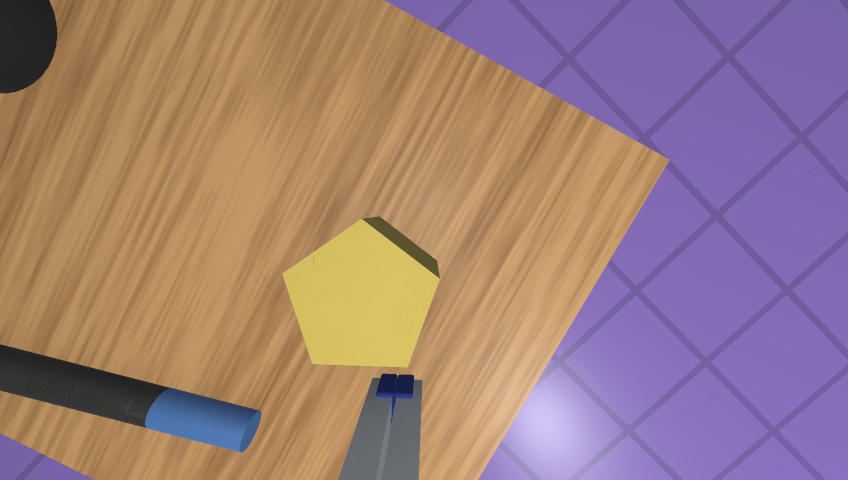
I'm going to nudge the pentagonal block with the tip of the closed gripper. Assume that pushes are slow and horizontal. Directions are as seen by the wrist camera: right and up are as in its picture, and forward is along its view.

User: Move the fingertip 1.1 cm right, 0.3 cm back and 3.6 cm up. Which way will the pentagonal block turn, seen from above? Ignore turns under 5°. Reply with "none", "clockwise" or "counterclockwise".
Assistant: counterclockwise

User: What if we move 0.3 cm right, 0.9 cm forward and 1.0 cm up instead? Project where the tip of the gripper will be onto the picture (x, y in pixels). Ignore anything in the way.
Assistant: (405, 365)

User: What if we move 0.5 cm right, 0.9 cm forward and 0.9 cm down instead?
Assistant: (410, 410)
